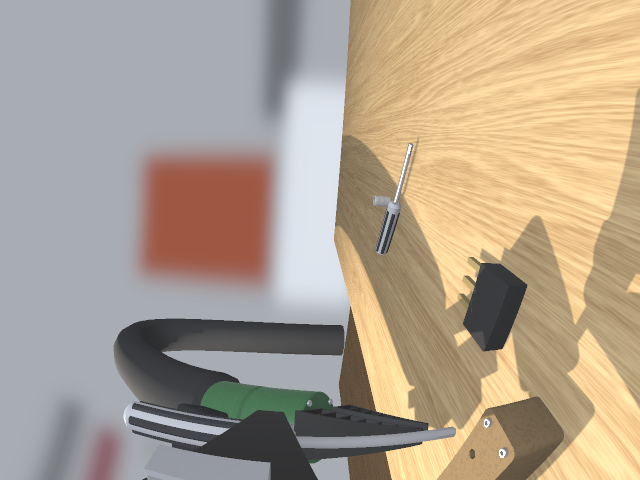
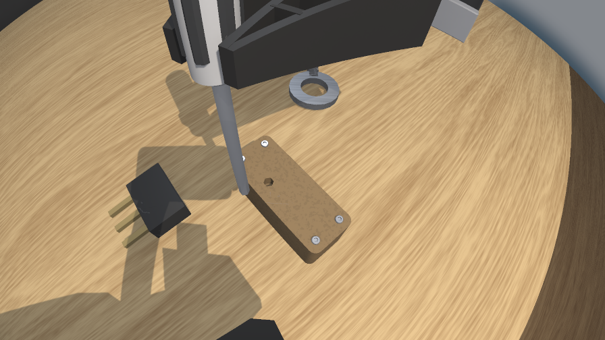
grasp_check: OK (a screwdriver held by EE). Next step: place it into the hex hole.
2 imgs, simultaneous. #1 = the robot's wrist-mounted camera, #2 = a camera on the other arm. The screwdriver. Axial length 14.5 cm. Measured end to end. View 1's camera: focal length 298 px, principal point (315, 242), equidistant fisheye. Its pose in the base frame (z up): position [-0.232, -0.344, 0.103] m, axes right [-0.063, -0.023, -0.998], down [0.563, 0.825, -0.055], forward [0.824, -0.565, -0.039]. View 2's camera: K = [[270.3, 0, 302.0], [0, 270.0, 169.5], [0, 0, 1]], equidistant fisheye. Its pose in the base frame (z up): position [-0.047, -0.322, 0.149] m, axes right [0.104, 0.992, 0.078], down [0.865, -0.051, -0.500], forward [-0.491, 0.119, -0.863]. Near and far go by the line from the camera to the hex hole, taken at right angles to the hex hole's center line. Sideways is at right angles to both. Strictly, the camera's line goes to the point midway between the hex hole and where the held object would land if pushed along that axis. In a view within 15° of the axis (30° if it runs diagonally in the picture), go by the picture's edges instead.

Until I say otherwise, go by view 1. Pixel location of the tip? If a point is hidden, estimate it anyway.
(454, 431)
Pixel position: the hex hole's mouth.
(472, 454)
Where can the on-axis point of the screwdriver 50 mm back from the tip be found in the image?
(344, 442)
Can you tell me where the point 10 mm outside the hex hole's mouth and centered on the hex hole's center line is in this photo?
(452, 458)
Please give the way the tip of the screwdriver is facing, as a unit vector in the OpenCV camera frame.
[1.00, 0.06, 0.04]
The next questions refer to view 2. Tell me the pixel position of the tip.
(244, 191)
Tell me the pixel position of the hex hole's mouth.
(268, 182)
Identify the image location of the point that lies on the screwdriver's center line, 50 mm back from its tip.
(228, 123)
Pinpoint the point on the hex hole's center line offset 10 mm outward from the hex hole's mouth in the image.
(267, 172)
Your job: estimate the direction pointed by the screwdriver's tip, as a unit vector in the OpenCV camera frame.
[-0.08, 0.50, 0.86]
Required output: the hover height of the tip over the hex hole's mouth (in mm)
5 mm
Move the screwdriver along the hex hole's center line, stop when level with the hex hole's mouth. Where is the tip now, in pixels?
(245, 195)
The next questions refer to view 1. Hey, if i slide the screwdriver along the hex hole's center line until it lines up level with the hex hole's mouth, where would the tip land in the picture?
(463, 429)
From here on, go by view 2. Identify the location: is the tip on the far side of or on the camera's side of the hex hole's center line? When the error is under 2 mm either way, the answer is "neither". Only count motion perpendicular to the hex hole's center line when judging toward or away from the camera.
camera's side
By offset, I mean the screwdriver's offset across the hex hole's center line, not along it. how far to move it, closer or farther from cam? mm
farther, 5 mm
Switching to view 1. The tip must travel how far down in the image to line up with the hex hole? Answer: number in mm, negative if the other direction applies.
+12
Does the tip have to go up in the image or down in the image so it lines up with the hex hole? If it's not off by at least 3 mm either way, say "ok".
down
